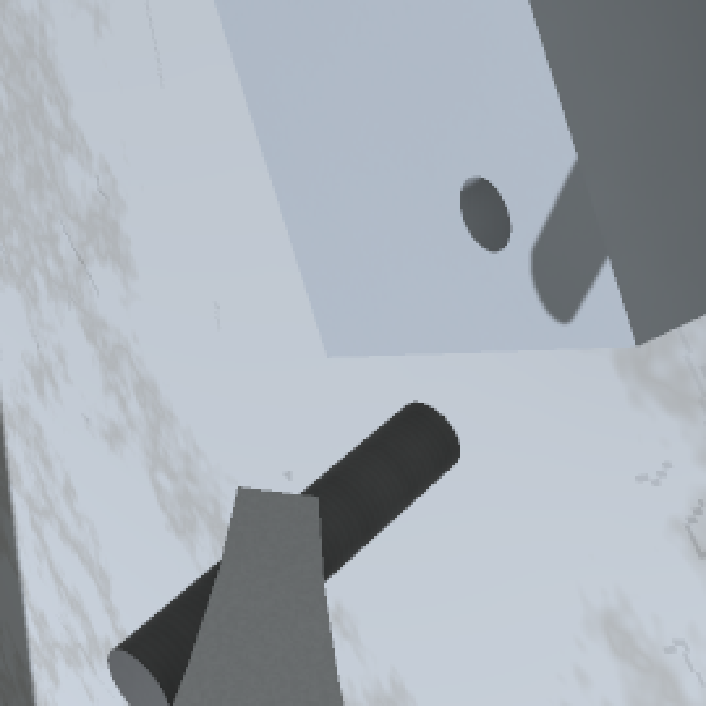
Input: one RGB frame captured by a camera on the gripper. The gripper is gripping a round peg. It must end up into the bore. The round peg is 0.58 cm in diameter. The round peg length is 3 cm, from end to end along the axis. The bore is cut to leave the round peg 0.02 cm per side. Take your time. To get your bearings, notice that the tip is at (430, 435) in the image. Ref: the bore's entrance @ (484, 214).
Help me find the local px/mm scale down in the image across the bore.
12.7

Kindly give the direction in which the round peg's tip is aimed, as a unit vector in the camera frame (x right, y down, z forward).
[0.65, -0.41, 0.65]

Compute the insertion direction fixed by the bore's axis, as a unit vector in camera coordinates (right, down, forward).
[0.82, -0.27, 0.51]

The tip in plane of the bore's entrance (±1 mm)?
no

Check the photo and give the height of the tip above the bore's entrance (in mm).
10.0 mm

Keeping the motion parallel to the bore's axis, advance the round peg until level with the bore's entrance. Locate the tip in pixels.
(529, 388)

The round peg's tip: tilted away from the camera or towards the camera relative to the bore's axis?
away

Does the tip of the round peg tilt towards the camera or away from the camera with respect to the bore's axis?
away

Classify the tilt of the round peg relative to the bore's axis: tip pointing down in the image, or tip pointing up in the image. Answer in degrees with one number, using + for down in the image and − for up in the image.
-12

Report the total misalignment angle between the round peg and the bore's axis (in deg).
15 degrees
